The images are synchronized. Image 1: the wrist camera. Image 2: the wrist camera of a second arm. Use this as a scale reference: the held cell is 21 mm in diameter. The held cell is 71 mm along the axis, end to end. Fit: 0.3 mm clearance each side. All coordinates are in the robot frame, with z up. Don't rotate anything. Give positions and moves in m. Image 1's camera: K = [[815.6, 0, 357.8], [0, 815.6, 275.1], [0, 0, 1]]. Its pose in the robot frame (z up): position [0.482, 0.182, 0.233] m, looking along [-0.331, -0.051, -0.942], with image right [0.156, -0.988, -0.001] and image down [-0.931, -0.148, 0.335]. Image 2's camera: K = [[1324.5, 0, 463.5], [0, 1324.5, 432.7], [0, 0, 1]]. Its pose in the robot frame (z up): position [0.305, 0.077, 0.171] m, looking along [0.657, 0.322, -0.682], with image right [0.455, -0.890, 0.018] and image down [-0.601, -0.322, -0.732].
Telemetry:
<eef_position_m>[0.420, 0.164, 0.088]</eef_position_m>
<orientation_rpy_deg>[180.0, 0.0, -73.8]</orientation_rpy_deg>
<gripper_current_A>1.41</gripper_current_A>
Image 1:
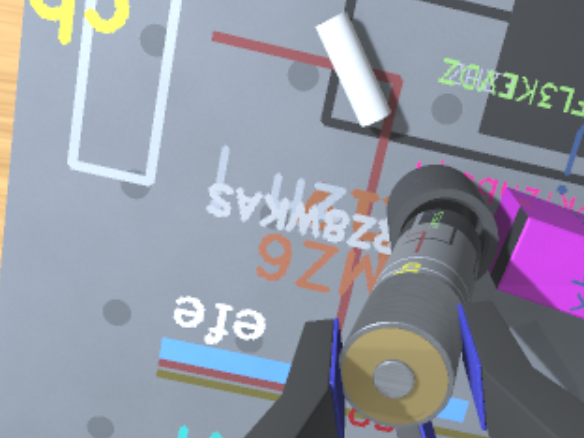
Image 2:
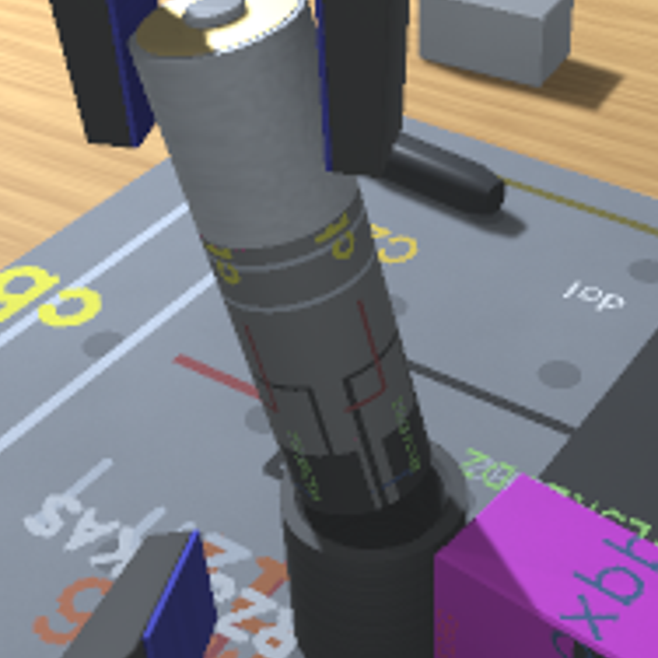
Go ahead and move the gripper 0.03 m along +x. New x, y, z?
[0.450, 0.164, 0.088]

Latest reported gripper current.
1.41 A

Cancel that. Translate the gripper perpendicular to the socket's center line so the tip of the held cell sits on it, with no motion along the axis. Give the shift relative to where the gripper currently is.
[0.000, -0.002, 0.000]
